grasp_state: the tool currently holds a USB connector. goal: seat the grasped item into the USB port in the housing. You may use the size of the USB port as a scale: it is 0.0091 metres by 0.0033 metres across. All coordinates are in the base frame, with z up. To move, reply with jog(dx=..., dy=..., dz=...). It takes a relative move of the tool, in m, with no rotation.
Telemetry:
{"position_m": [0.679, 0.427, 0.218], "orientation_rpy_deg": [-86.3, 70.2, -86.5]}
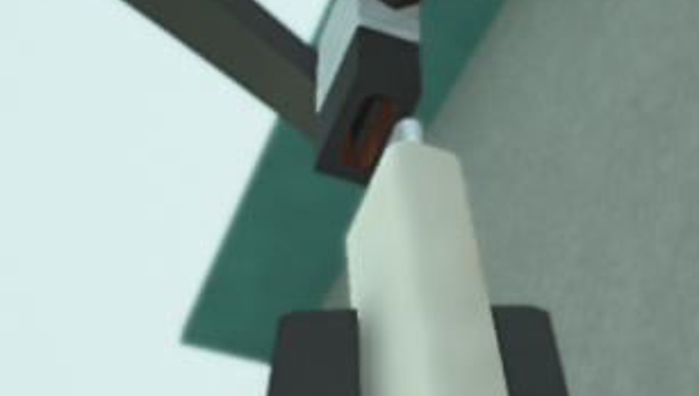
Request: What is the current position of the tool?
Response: [0.679, 0.427, 0.218]
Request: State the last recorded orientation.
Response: [-86.3, 70.2, -86.5]
